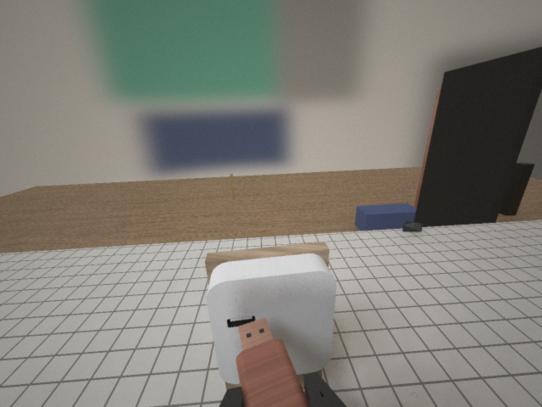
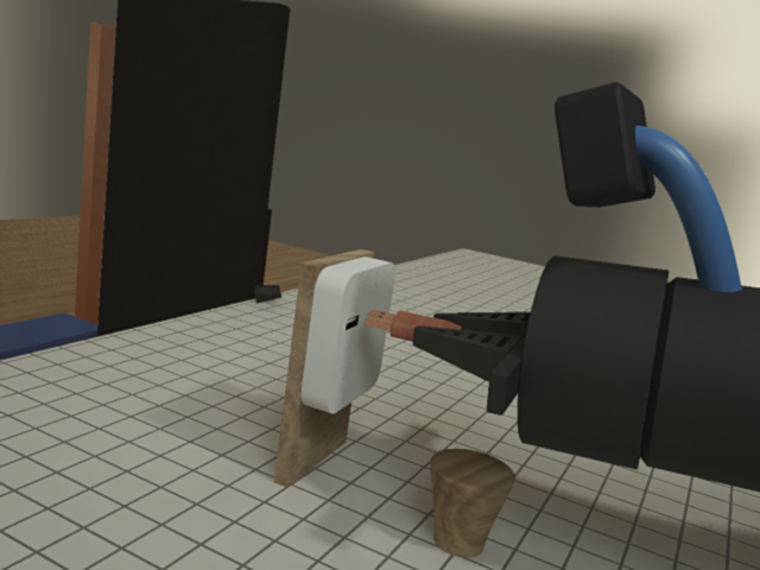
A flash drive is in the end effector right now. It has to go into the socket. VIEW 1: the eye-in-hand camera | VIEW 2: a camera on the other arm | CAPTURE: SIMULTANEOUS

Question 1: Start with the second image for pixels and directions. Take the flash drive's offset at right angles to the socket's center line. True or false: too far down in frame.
False
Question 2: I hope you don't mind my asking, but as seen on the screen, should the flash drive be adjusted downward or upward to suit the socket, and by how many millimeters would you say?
Downward, 4 mm
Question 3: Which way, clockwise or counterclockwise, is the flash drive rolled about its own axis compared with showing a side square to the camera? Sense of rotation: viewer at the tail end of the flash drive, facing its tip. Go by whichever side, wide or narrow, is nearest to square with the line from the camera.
counterclockwise
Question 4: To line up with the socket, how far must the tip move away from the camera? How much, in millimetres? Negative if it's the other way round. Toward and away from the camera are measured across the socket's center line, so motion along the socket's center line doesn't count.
-4
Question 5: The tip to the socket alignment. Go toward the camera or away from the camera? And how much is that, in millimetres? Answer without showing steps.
4 mm toward
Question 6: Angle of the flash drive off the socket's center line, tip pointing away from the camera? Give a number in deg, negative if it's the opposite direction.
-11
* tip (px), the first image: (252, 325)
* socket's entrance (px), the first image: (241, 321)
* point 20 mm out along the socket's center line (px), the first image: (241, 367)
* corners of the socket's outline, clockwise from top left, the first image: (226, 319), (255, 315), (255, 324), (227, 327)
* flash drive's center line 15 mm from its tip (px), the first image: (262, 359)
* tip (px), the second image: (368, 317)
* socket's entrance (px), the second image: (352, 322)
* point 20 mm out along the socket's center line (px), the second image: (394, 333)
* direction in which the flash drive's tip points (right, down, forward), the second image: [-0.96, -0.21, 0.17]
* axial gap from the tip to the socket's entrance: 5 mm
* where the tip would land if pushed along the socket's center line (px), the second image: (358, 314)
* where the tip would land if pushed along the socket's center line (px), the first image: (251, 315)
